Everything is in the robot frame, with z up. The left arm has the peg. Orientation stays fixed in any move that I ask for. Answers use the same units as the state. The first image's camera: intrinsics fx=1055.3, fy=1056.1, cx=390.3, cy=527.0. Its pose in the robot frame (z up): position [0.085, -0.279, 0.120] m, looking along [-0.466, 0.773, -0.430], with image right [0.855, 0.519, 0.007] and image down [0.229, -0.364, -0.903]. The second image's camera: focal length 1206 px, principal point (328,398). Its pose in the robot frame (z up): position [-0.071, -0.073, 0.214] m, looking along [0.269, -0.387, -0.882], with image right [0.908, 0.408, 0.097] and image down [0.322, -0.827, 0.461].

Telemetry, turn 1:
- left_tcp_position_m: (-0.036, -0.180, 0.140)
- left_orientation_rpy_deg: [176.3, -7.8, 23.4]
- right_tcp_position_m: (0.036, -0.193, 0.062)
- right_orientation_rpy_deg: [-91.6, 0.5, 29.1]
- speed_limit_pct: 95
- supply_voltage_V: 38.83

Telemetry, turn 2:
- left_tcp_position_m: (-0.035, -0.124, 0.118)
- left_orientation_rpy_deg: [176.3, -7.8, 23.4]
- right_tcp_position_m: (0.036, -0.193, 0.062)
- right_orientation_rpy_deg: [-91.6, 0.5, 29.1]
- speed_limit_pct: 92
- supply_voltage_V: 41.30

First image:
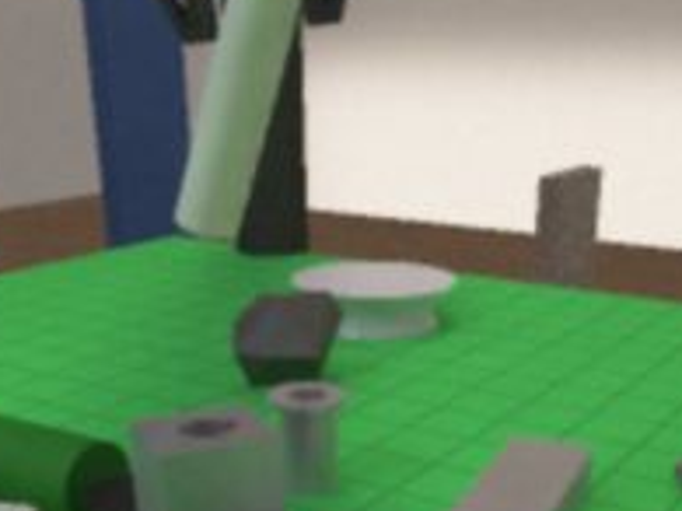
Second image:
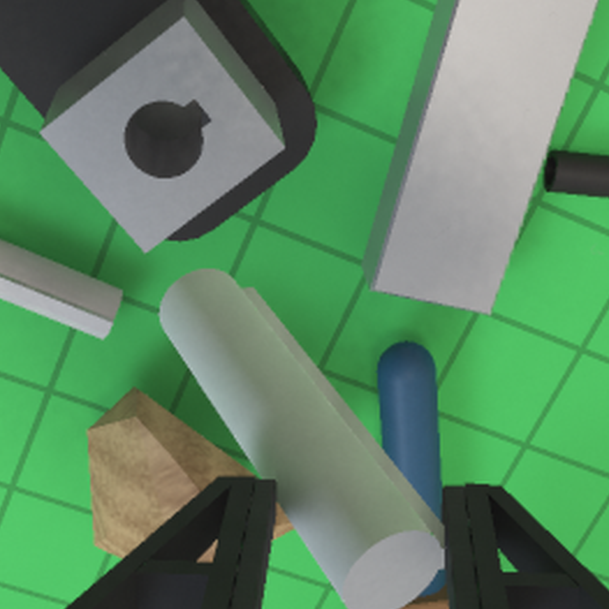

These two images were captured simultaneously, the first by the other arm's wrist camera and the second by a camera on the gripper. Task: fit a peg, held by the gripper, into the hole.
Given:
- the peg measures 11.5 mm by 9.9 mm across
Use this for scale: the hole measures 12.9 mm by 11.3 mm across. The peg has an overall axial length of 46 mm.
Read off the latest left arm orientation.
[176.3, -7.8, 23.4]
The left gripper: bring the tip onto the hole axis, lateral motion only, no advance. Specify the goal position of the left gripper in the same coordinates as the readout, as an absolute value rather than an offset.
(-0.042, -0.119, 0.118)
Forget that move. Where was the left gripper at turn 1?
(-0.036, -0.180, 0.140)
